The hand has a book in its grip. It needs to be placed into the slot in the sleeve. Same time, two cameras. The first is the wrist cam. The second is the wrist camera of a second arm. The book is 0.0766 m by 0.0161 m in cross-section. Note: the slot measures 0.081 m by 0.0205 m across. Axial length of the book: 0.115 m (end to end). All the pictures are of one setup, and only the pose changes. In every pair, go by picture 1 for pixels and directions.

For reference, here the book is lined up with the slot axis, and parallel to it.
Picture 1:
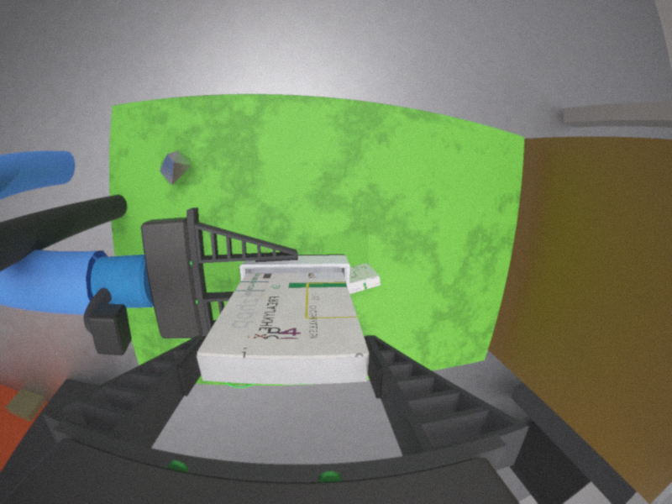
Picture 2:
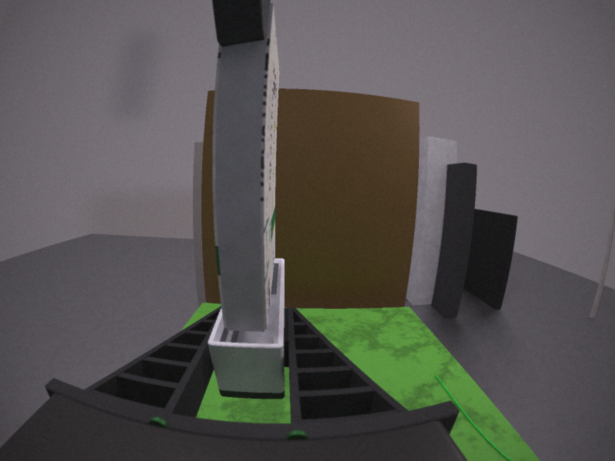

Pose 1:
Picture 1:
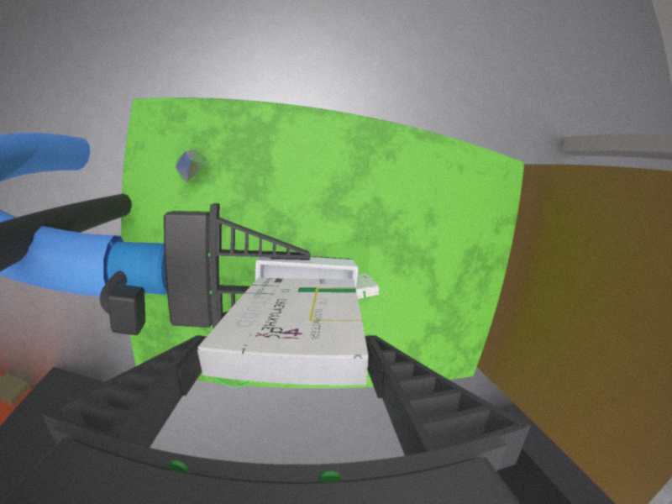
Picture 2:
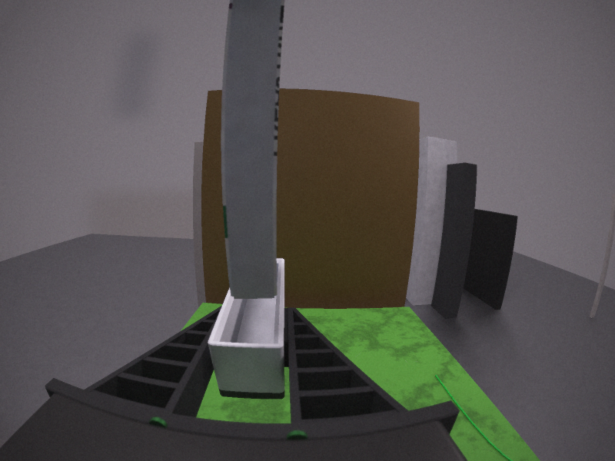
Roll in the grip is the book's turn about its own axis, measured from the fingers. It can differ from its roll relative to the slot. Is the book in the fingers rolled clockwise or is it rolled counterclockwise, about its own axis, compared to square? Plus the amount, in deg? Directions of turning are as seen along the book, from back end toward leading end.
0 deg

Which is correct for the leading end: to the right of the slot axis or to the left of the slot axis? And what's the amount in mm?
Right, 0.2 mm
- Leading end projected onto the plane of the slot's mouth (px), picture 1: [306, 280]

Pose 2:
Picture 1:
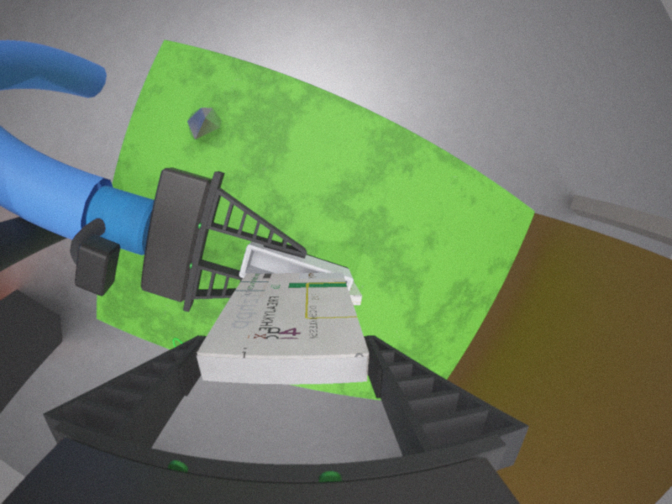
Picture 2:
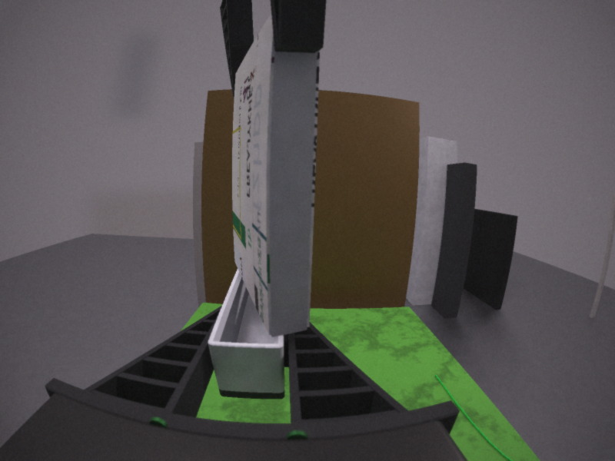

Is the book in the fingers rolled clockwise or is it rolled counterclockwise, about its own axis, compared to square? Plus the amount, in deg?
0 deg

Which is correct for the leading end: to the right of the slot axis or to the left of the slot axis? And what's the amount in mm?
Left, 0.6 mm
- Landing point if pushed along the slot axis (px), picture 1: [294, 282]

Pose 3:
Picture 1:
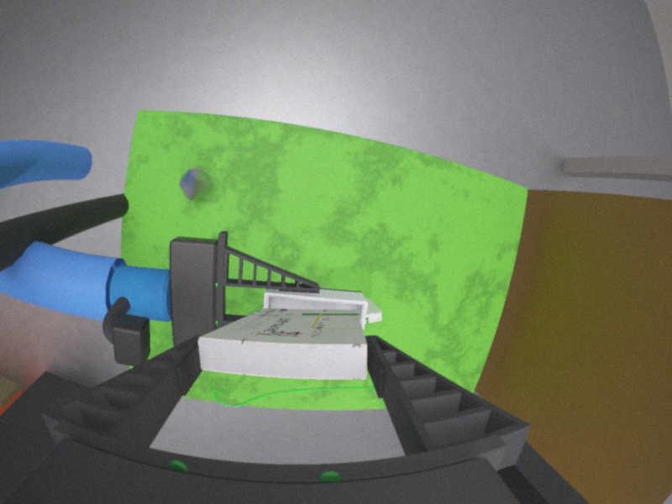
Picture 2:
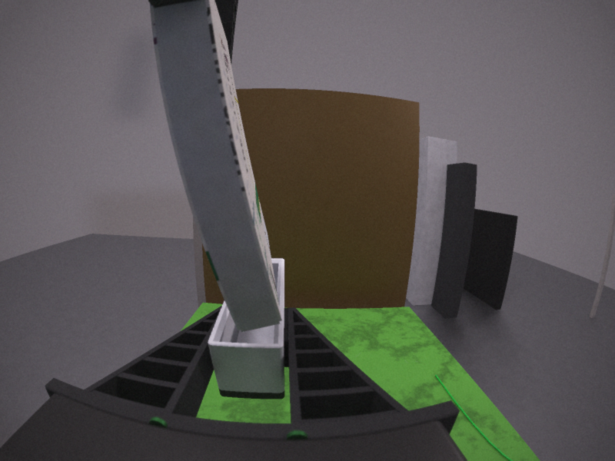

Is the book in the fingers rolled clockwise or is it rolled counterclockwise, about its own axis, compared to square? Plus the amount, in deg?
Clockwise, 1 deg

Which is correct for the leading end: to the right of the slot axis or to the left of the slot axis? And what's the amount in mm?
Left, 4.1 mm
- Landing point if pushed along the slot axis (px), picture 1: [310, 313]
